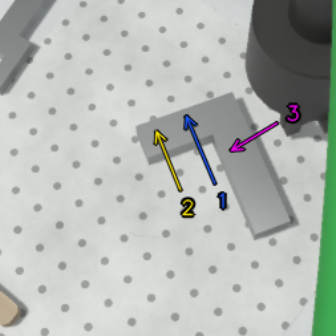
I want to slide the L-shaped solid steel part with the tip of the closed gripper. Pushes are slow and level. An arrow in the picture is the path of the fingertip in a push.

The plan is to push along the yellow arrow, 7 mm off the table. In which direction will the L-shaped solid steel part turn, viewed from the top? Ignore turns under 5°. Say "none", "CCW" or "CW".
CW
